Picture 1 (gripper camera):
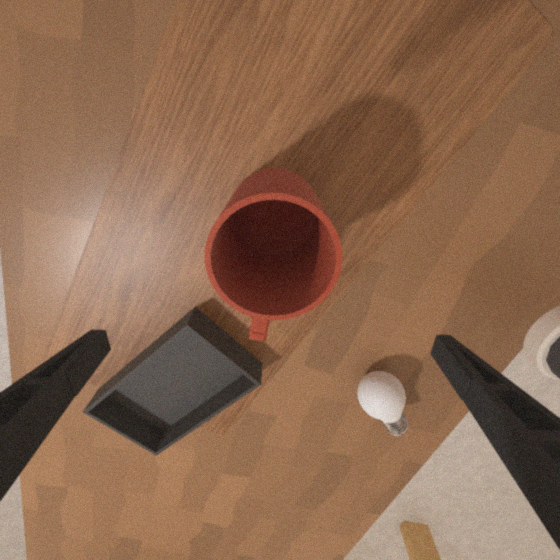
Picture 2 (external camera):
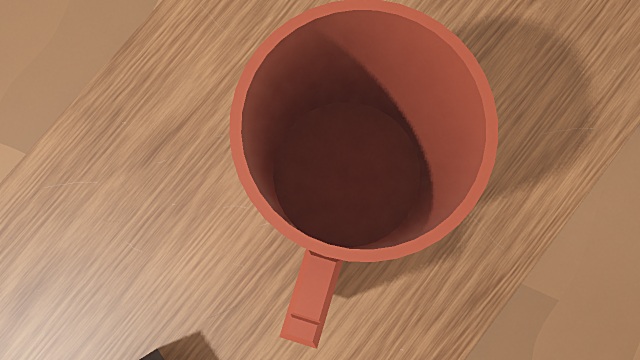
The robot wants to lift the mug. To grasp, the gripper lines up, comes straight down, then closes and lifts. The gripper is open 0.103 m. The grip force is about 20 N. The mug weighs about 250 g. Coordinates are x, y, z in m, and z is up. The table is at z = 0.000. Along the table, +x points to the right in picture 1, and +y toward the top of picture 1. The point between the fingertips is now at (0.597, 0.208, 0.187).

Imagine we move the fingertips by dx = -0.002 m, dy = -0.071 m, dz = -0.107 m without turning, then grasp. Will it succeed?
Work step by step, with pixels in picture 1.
Open fingertips: (201, 326) and (342, 328)
Their height above the table: 0.080 m
Way in: clear.
The fingers overlap it by 0.013 m from their tips.
Width at the pads: 0.011 m
Once gripped, the pads press on it head-on.
Weight: about 250 g
Center of mass: (272, 239), 0.057 m horizontally from the middle of where it's gripped
The pads can hold that.
Answer: Yes.

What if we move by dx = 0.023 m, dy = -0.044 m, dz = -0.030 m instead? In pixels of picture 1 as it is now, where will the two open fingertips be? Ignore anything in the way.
(213, 374) and (431, 376)

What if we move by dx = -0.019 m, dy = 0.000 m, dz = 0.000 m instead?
(49, 340) and (375, 344)

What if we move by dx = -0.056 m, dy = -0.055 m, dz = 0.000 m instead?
(1, 453) and (263, 455)
